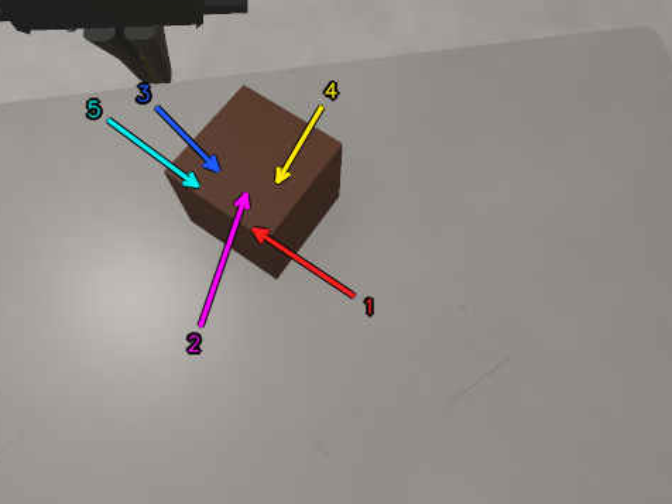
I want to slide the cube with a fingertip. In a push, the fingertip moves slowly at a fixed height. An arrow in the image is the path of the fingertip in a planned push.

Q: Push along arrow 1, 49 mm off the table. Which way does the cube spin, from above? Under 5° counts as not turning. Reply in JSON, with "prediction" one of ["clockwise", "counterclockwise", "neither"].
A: {"prediction": "clockwise"}
